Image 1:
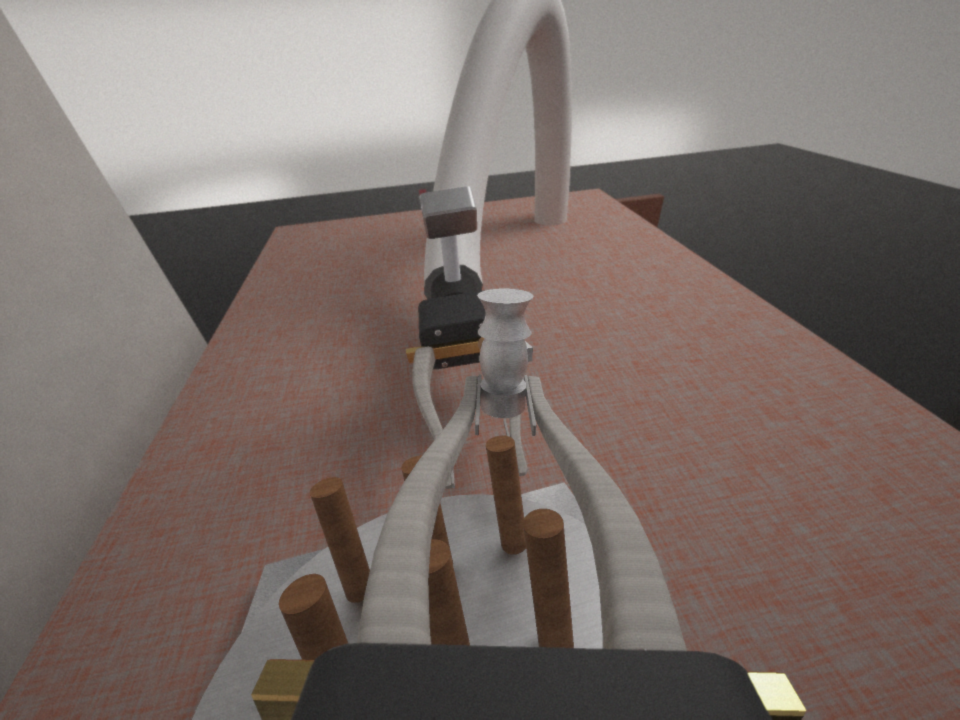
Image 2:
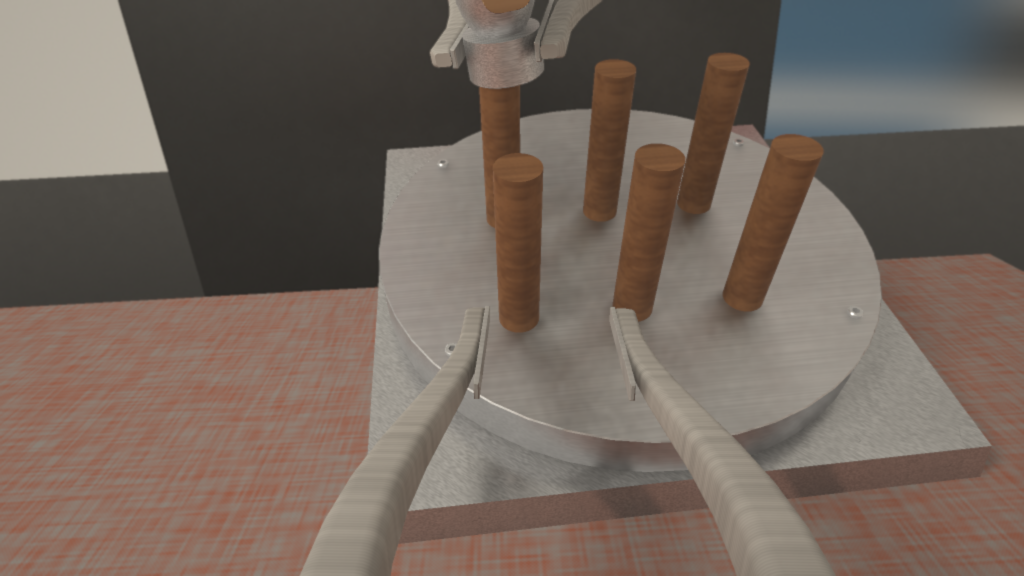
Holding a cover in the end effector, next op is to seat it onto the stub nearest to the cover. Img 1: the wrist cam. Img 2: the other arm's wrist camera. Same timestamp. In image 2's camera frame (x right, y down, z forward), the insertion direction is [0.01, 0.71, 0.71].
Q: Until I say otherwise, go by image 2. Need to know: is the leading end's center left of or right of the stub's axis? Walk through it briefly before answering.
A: Leading end at [507, 73], stub at [517, 167]
Gap along the axis ≈ 23.0 mm
Pushed straight on, it lands at [508, 150]
Its miss has a component of 9.2 px left
Scale that way ≈ 3.6 px/mm
Offset = 9.2 / 3.6 = 2.6 mm
=> Left

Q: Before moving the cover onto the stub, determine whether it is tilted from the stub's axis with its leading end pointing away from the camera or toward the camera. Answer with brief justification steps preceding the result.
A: If it were straight, the cover would be seen about 64° from end-on
It's seen about 69° from end-on
Its rear end leans 69 - 64 = 5° away from the camera, so its leading end points toward the camera
=> Toward

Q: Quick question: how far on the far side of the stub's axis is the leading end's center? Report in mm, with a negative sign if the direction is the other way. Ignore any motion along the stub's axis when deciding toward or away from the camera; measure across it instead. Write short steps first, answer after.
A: Image 2: leading end at [507, 73], stub at [517, 167]
Image 1: leading end at [502, 406], stub at [500, 443]
Let g be the gap along the axis, d the offset away from image 2's camera, and s the offset to the right in image 2
s ≈ -2.6 mm
In image 2 it looks 23.6 mm out along the axis: 0.83 g + 0.56 d + 0.01 s = 23.6
In image 1 it looks 15.3 mm out along the axis: 0.85 g - 0.53 d - 0.05 s = 15.3
Solving: g = 22.9 mm, d = 8.2 mm
=> +8.2

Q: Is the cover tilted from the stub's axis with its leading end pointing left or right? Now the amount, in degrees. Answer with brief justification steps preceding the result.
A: Leading end at [507, 73]
10 mm back along its center line: [501, 33]
If it were straight, that would be at [506, 34]
The difference has a component of 5.0 px left
At about 4.07 px/mm, that's 5.0 / 4.07 = 1.2 mm
Its rear end leans asin(1.2 / 10) = 7° that way, so its leading end points right
=> 7° right
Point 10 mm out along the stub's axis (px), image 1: [497, 424]
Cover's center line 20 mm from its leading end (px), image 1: [503, 364]
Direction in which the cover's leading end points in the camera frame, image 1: [0.00, 0.91, 0.41]
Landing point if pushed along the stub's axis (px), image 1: [508, 451]
